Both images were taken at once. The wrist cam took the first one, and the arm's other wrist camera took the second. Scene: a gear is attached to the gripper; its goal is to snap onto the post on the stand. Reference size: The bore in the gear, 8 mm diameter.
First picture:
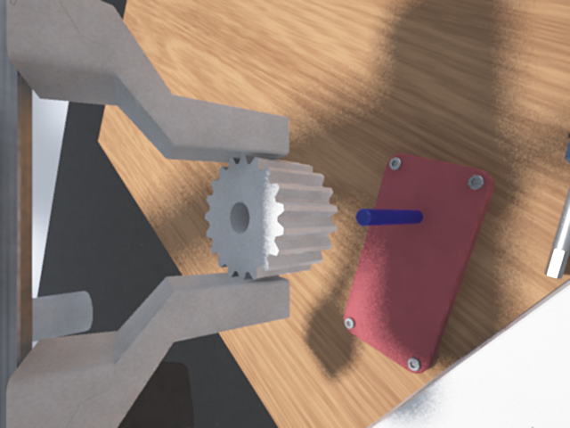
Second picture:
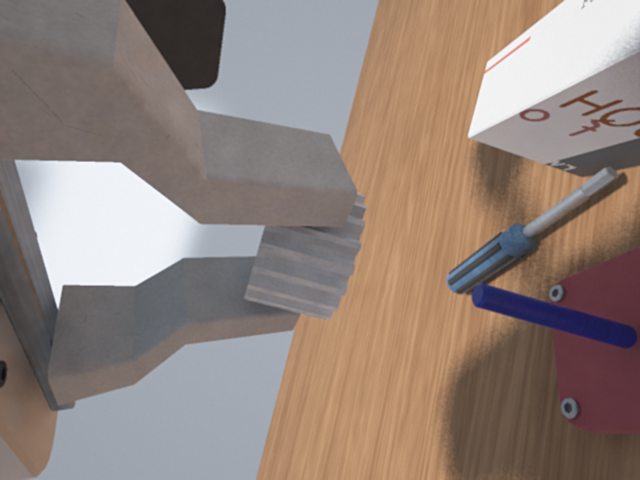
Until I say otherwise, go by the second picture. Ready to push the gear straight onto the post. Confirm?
Yes. It's lined up and straight, so guide it straight on.
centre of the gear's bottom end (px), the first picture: (293, 217)
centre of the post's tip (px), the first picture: (362, 217)
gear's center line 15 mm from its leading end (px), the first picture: (254, 217)
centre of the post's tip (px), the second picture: (477, 294)
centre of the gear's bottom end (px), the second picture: (341, 256)
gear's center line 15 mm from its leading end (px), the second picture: (282, 239)
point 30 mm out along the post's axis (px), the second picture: (367, 263)
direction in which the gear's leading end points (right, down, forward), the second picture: [0.95, 0.27, 0.14]
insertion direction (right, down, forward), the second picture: [0.95, 0.27, 0.14]
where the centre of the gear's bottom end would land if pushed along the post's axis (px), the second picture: (476, 294)
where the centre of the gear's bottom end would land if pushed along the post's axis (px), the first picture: (362, 216)

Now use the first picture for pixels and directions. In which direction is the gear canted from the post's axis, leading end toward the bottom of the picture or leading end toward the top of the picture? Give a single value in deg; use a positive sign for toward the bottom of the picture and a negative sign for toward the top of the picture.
0.0

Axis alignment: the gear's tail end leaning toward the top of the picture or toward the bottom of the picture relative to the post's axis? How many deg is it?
0.0°
